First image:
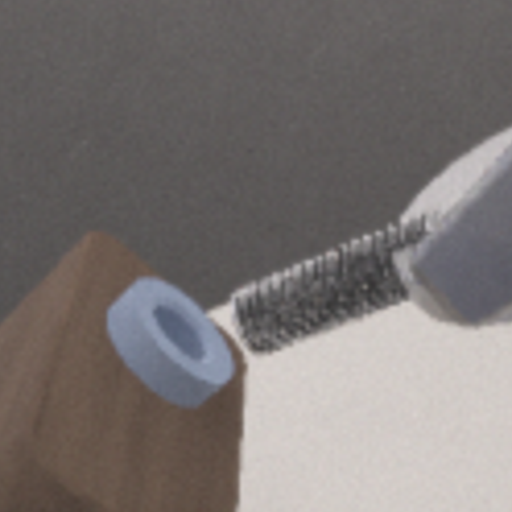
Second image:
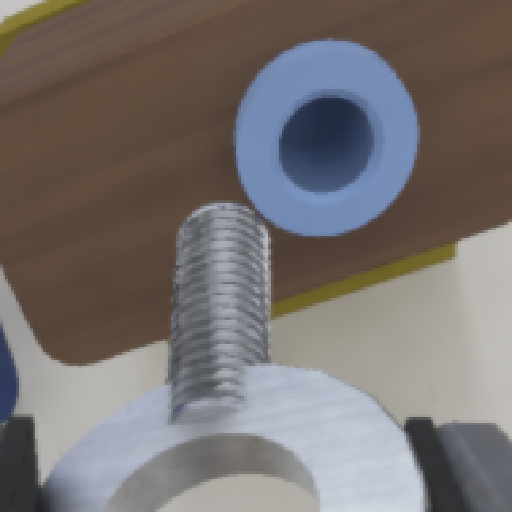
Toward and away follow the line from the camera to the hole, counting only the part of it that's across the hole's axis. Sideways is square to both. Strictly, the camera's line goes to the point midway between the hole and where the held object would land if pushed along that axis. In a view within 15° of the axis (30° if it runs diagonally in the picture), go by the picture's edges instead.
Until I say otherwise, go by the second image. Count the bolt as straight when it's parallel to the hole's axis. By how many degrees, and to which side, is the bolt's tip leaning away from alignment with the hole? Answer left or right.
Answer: 7 degrees, right
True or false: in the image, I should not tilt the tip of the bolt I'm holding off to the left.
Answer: False
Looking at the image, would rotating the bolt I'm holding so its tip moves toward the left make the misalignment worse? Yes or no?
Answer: No
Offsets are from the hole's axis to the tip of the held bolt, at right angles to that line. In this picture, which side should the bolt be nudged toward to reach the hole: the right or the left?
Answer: It should be nudged toward the right.
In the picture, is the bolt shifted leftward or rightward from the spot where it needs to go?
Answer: It's shifted leftward.
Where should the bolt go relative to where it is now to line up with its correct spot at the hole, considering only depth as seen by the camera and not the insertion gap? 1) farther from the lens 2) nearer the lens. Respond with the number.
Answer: 2
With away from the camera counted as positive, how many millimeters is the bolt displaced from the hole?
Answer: 2.2 mm
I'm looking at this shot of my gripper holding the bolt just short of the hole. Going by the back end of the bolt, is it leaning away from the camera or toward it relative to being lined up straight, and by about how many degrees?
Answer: Away from the camera, 17°
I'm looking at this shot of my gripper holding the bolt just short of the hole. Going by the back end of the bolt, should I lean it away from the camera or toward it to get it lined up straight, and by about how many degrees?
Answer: Toward the camera, 17°
